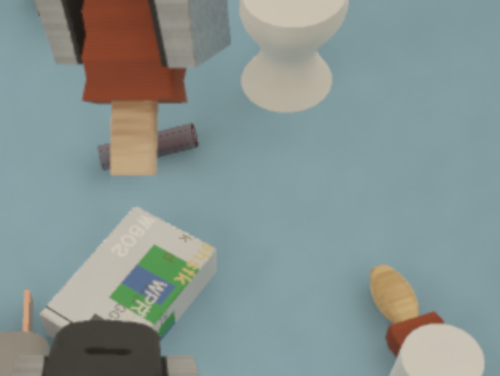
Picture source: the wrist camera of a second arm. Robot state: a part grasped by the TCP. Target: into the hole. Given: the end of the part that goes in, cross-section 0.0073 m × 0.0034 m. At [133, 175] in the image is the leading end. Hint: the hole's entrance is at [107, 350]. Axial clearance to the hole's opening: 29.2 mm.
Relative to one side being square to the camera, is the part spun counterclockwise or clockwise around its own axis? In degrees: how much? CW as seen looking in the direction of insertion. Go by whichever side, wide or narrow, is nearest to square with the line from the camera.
19 degrees clockwise
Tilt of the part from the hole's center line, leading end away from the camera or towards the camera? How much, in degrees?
6 degrees towards
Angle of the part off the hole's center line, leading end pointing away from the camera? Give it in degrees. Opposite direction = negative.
-6
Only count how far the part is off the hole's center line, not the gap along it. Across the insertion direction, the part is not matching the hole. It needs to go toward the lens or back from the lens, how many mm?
Toward the lens, 1.4 mm.
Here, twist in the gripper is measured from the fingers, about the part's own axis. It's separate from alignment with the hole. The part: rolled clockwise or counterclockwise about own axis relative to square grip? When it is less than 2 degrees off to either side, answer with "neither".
Counterclockwise
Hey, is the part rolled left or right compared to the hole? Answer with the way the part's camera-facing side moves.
Left
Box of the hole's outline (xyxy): [84, 346, 130, 354]
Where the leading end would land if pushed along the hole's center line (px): [129, 348]
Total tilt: 6 degrees
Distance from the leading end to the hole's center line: 4.0 mm
